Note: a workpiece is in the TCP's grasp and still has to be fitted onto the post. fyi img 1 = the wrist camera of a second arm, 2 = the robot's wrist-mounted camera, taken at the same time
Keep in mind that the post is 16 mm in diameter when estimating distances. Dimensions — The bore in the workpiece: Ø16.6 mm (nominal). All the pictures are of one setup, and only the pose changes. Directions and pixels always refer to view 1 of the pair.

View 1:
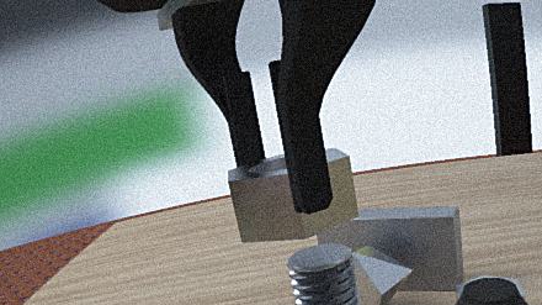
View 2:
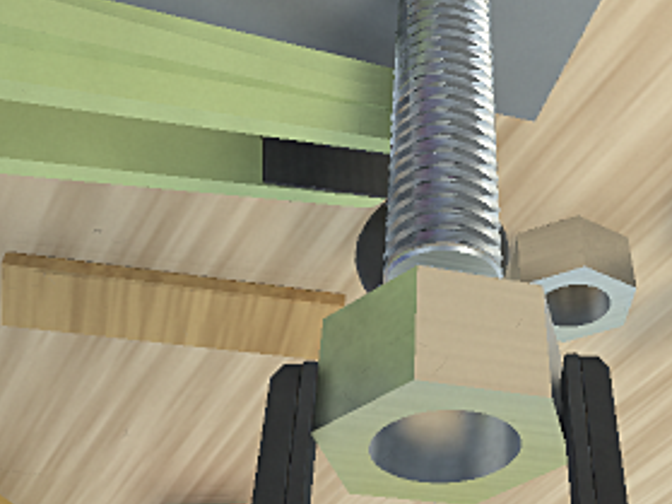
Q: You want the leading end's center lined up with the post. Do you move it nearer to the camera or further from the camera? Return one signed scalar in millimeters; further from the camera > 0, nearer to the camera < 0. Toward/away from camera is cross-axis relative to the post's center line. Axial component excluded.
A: 1.1
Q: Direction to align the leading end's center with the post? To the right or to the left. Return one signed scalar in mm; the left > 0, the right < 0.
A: -3.5

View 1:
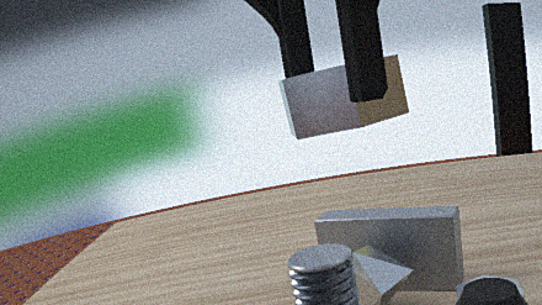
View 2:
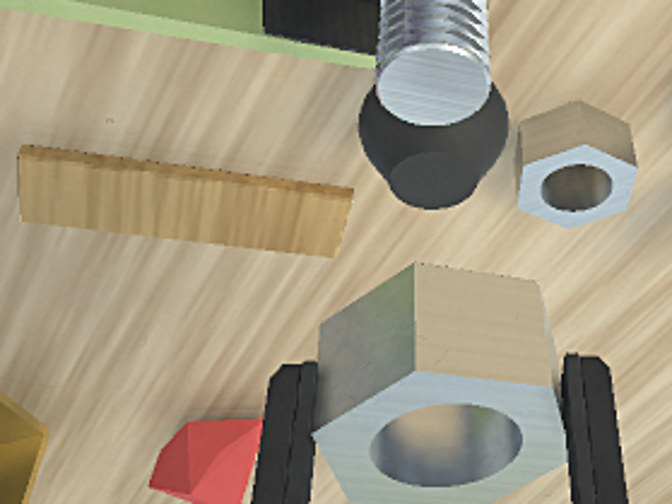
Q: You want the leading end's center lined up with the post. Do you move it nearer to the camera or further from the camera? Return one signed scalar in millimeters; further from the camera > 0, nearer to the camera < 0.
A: -7.1
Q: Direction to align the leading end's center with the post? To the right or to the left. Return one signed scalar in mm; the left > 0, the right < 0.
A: 11.7

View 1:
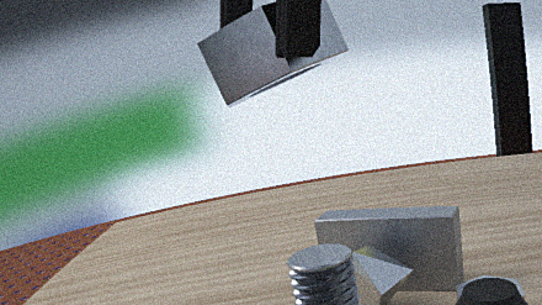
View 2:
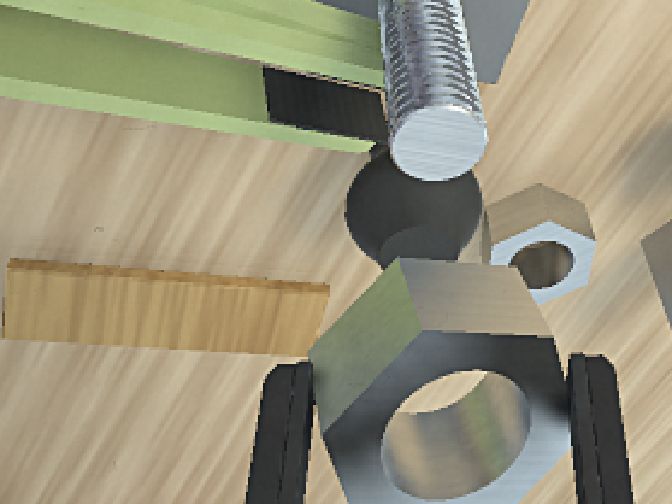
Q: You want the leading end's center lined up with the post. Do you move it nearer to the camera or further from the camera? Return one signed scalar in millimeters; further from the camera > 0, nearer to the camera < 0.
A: 5.4
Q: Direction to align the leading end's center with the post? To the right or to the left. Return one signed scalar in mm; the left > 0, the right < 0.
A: -0.5
